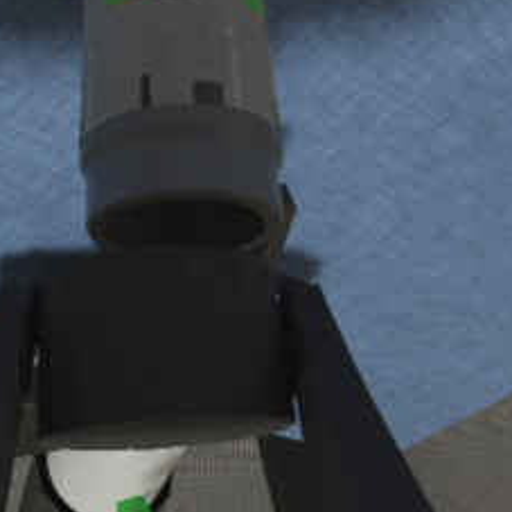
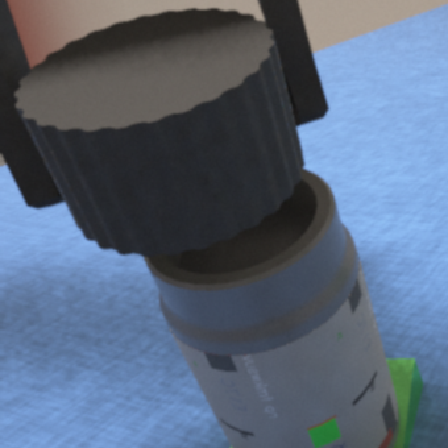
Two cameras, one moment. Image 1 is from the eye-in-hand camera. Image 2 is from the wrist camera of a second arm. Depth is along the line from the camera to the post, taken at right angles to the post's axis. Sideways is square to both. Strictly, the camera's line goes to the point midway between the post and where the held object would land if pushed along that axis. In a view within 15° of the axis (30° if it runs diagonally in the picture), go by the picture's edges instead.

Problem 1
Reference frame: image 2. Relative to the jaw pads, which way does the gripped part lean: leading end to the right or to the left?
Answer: left

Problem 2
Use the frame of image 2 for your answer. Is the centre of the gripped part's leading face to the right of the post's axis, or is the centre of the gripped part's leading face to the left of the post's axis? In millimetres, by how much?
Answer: 6.5 mm left

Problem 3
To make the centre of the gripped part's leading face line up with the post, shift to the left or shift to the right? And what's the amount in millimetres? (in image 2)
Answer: 6.5 mm right
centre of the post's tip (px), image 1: (184, 231)
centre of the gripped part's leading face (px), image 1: (157, 284)
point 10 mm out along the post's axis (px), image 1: (187, 274)
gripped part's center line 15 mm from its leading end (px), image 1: (162, 357)
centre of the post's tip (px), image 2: (238, 218)
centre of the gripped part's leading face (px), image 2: (191, 181)
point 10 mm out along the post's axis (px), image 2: (225, 184)
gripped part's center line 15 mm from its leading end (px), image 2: (170, 123)
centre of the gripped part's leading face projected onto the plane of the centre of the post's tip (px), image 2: (209, 223)
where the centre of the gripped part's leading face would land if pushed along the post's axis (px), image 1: (155, 229)

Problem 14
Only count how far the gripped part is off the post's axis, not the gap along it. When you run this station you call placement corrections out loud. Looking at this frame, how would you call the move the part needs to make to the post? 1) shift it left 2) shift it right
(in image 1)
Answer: 2

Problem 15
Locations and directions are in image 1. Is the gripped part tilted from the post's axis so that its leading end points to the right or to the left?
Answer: left

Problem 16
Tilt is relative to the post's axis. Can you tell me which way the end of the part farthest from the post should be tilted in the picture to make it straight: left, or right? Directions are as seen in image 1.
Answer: Left
